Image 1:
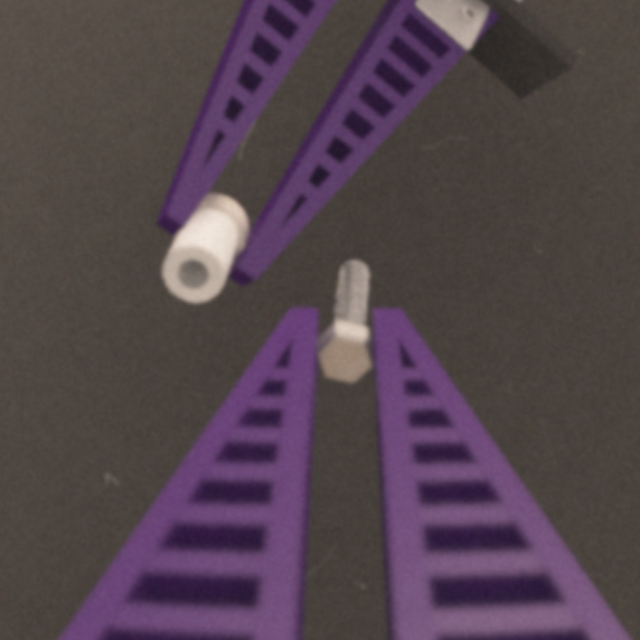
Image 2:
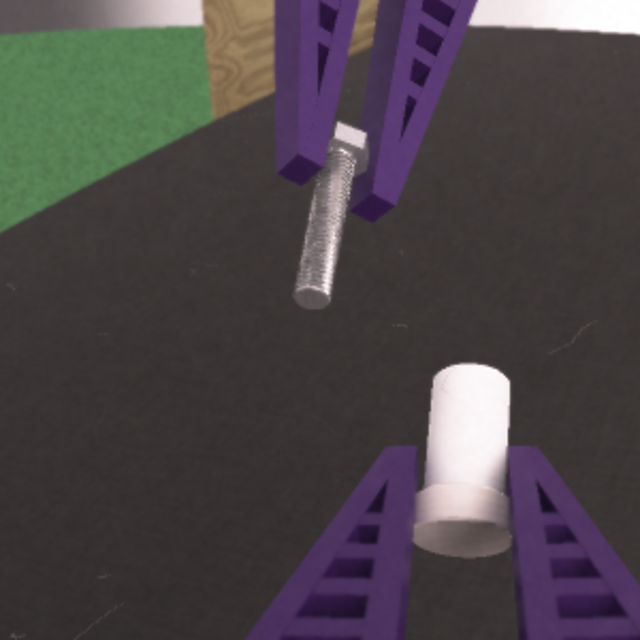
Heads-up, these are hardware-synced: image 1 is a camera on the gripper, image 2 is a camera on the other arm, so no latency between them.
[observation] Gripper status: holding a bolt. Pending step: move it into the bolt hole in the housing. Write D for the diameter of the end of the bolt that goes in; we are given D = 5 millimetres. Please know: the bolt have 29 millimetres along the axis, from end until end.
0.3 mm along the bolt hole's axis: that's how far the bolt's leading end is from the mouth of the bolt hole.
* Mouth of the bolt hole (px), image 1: (193, 274)
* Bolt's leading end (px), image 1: (354, 272)
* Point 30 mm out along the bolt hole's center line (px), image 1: (158, 355)
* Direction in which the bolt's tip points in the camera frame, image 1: [0.04, -0.39, 0.92]
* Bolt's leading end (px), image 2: (311, 299)
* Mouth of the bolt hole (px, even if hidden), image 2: (471, 382)
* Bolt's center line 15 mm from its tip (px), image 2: (327, 213)
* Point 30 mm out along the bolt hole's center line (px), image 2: (482, 218)
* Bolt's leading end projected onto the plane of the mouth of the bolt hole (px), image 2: (311, 300)
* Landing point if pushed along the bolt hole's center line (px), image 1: (354, 272)

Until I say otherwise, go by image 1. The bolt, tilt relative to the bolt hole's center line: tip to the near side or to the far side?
Near side

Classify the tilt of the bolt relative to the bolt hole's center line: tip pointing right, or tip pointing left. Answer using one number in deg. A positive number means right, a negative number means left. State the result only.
1.4

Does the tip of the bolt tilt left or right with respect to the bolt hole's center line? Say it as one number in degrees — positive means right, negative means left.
1.4

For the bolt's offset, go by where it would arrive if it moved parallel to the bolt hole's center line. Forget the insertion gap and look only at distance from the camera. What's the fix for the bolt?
Move it away from the camera.

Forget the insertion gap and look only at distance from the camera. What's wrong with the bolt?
Too close to the camera.
